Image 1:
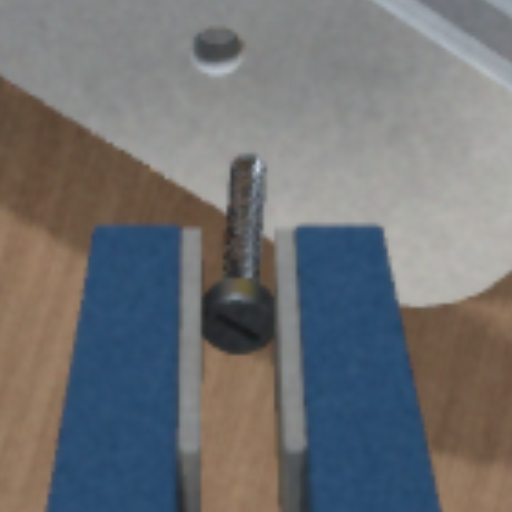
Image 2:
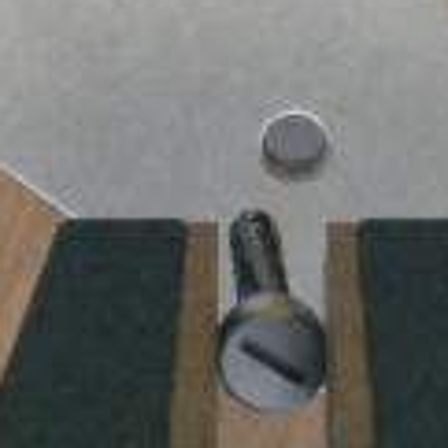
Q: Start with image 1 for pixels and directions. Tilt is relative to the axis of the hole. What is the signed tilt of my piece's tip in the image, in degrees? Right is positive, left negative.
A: 3°
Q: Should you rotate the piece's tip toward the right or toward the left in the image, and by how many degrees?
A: Toward the left, 3°
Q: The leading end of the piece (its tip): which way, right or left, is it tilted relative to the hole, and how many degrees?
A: Right, 3°
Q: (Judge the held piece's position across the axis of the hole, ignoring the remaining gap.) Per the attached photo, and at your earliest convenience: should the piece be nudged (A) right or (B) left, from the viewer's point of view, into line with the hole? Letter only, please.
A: B
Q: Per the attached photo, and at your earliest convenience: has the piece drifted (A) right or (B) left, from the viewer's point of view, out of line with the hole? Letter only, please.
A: A
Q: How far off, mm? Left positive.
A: -2.6 mm
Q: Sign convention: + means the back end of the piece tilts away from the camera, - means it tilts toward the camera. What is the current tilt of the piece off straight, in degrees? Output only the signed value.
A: -2
